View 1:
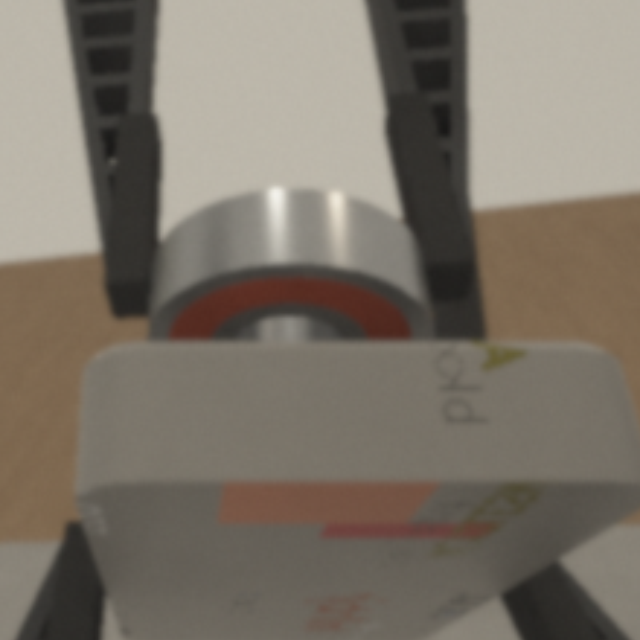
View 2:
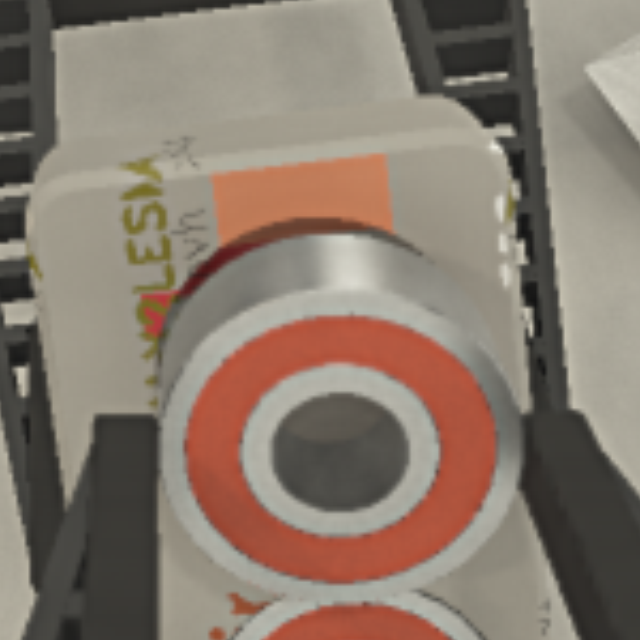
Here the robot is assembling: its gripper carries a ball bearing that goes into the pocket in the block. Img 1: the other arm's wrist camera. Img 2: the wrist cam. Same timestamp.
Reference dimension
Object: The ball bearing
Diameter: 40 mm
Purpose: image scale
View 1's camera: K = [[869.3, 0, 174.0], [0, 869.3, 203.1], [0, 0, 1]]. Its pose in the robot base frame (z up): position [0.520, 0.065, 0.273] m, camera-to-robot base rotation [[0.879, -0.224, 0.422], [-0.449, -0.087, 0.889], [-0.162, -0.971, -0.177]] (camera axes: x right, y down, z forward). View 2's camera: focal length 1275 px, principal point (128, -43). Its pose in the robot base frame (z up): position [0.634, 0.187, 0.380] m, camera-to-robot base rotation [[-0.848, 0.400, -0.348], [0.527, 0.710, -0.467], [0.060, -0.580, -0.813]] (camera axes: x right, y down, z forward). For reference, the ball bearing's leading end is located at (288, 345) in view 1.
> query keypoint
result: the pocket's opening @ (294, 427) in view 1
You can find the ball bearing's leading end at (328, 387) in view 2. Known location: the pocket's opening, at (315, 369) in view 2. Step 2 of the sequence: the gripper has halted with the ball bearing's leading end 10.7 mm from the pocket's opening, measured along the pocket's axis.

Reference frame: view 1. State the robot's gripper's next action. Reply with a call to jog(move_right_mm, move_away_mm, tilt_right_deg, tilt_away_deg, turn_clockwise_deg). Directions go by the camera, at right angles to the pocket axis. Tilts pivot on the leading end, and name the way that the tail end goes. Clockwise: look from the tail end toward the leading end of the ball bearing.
jog(0.0, 3.3, -2, -6, 0)
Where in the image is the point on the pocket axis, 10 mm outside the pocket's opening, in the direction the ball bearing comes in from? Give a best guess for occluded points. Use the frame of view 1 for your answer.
(289, 359)
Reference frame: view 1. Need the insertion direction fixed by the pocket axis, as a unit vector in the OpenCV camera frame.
[0.00, 0.83, -0.56]
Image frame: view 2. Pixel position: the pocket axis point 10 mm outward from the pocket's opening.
(326, 410)
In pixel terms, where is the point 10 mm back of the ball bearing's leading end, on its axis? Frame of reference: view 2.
(337, 440)
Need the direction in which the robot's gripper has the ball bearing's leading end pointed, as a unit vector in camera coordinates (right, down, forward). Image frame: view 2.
[0.05, -0.26, 0.96]
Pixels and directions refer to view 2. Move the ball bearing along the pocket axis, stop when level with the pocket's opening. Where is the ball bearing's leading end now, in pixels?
(316, 345)
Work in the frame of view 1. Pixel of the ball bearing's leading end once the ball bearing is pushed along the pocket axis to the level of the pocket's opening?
(294, 418)
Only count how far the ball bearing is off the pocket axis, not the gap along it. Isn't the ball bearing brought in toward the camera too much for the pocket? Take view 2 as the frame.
Yes
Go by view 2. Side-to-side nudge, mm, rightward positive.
-0.9 mm
